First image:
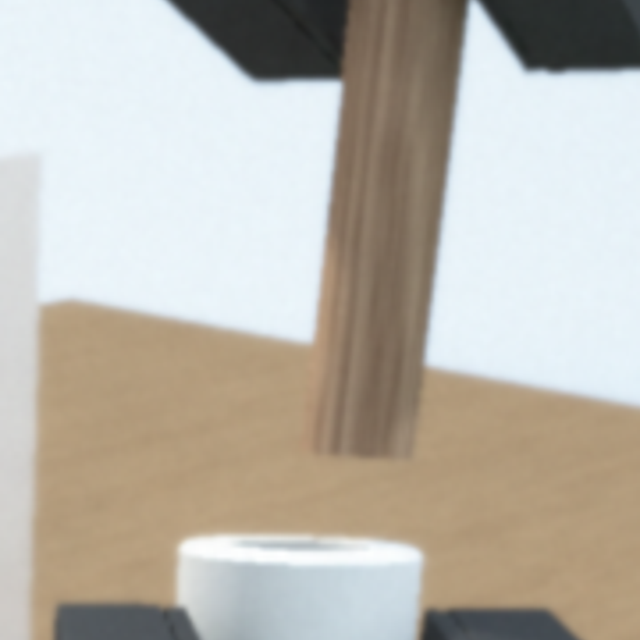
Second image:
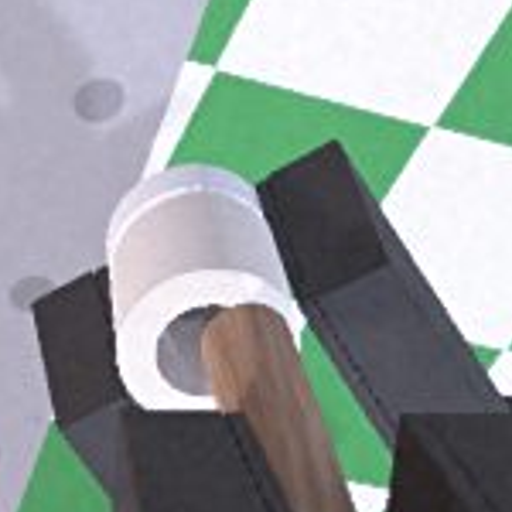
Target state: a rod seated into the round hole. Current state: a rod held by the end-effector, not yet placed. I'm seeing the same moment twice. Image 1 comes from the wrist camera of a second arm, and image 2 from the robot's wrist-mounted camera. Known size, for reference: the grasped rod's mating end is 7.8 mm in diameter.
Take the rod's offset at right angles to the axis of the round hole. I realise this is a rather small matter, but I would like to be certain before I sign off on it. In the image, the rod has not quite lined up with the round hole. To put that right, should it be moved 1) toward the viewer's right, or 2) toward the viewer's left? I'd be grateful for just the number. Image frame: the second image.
2
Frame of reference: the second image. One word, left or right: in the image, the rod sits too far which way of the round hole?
right
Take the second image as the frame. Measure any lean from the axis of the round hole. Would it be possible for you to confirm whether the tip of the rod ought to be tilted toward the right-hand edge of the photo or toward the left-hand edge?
It ought to be tilted toward the right-hand edge.
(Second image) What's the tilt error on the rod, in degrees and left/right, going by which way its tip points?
3° left
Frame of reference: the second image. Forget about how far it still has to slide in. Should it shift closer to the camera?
No
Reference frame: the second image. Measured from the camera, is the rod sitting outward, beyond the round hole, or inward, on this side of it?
Inward
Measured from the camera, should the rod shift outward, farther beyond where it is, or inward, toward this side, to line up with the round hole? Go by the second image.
Outward
